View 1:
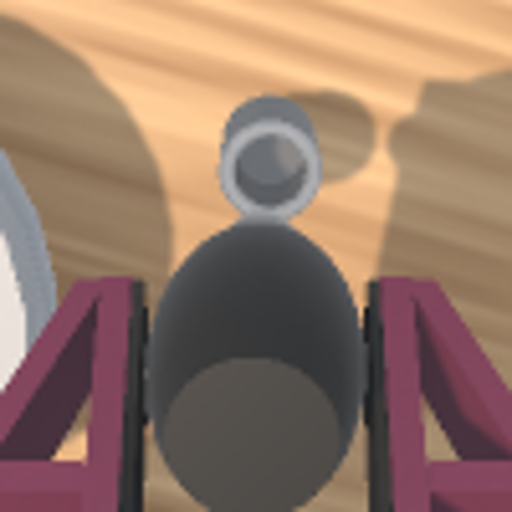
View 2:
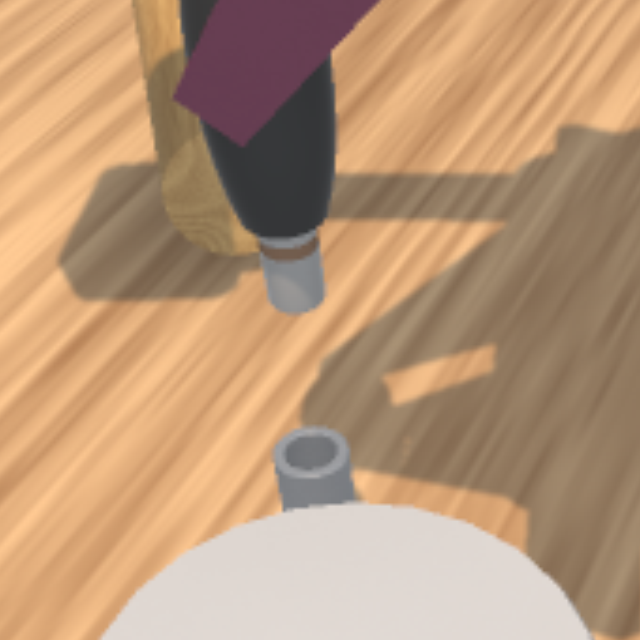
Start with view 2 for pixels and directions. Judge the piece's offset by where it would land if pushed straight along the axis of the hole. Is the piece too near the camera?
Yes
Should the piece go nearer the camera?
No
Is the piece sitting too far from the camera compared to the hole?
No
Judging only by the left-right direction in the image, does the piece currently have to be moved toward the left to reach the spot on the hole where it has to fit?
Yes
